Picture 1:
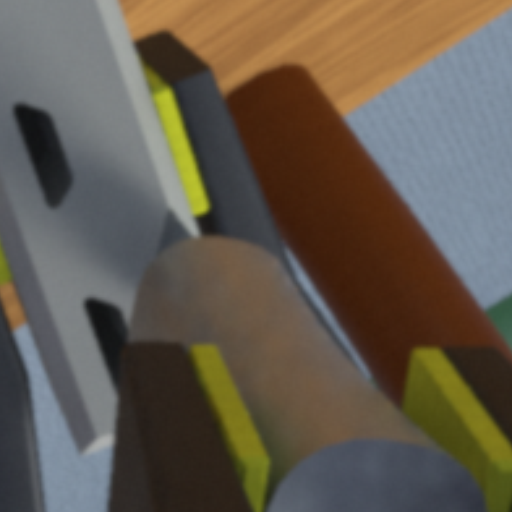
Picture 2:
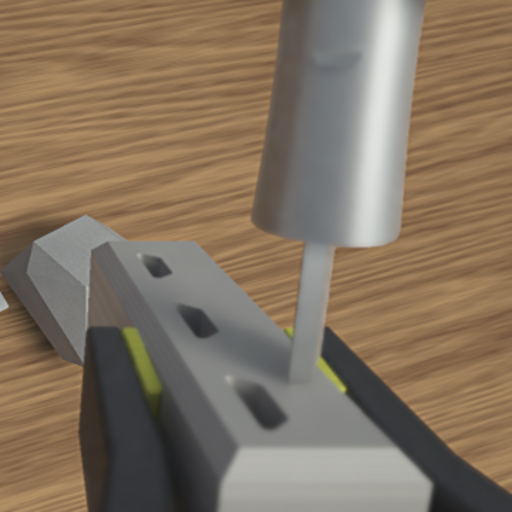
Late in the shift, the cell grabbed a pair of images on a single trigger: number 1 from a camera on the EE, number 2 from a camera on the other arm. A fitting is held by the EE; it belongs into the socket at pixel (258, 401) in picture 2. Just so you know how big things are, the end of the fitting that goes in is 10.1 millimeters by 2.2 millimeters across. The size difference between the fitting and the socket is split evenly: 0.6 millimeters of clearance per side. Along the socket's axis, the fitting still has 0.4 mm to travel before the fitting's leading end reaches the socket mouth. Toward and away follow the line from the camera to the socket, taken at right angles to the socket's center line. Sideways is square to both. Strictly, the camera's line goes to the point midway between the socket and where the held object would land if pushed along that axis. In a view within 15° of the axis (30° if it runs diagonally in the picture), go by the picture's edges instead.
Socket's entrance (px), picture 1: (116, 345)
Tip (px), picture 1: (167, 256)
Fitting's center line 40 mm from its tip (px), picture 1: (289, 434)
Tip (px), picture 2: (305, 366)
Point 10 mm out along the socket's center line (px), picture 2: (269, 309)
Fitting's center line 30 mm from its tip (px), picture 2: (340, 94)
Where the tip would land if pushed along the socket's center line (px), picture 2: (304, 370)
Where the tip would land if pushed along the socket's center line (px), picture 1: (166, 255)
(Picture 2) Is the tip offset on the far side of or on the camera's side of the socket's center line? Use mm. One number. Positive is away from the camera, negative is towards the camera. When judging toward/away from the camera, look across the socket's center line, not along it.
9.5
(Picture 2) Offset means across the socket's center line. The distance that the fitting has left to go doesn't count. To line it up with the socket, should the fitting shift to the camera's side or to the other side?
the camera's side
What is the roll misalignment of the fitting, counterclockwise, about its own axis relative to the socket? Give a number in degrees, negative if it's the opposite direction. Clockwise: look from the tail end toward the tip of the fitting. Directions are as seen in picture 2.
-31
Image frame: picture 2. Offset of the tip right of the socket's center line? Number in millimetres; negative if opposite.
4.0
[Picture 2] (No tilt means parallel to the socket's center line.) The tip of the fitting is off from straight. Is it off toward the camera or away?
away
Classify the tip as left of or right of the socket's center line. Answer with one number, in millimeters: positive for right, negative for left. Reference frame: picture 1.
4.6
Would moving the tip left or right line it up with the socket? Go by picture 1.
Left
